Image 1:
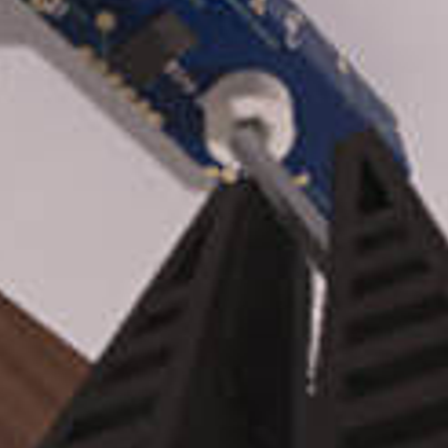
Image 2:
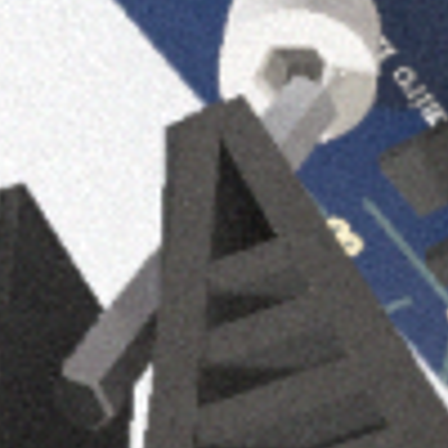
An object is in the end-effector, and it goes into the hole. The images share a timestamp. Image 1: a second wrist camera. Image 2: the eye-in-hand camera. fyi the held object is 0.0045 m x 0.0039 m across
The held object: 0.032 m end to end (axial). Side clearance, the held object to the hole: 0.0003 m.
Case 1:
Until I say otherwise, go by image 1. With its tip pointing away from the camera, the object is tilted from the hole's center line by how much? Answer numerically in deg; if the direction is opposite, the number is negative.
2
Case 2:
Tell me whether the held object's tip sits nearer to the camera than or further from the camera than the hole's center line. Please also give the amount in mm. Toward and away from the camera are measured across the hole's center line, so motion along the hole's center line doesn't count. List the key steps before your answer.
Image 1: tip at (241, 141), hole at (249, 134)
Image 2: tip at (309, 101), hole at (297, 78)
Let g be the gap along the axis, d the offset away from image 1's camera, and s the offset to the right in image 1
s ≈ -1.0 mm
In image 1 it looks 0.8 mm out along the axis: 0.55 g + 0.84 d + 0.01 s = 0.8
In image 2 it looks 1.4 mm out along the axis: 0.55 g - 0.83 d + 0.07 s = 1.4
Solving: g = 2.1 mm, d = -0.4 mm
Answer: nearer, 0.4 mm
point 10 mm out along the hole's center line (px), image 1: (252, 181)
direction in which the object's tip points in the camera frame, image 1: [-0.45, -0.43, 0.79]
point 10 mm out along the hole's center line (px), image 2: (285, 163)
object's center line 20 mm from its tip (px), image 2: (174, 276)
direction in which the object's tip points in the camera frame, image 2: [0.44, -0.49, 0.75]
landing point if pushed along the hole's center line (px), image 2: (311, 84)
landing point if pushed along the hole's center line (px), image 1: (241, 132)
